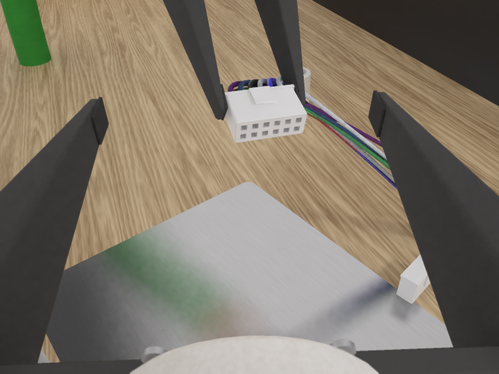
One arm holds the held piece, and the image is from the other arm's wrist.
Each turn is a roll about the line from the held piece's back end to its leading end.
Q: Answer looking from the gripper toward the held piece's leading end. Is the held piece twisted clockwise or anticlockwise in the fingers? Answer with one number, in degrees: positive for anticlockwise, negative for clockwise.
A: -4
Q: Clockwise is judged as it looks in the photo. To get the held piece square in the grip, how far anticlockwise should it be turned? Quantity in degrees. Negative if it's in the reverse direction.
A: -4
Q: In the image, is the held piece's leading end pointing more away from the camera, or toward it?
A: toward
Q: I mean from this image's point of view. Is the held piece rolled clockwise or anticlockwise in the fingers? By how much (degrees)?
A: 4° anticlockwise
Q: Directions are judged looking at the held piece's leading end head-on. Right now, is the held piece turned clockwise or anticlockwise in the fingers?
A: anticlockwise
